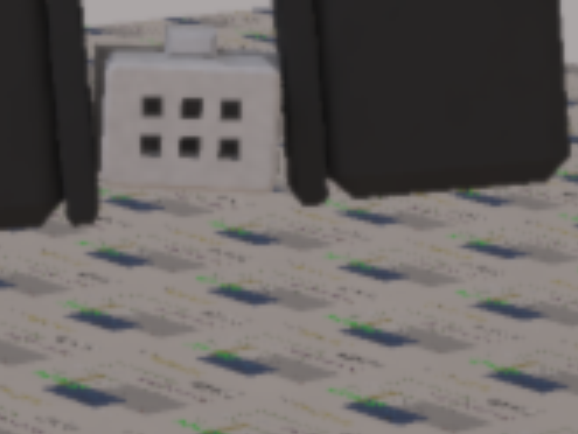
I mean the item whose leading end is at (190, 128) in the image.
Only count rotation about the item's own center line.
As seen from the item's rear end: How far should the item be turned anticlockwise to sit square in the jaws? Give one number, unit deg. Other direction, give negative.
-8

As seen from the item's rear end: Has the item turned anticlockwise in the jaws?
yes
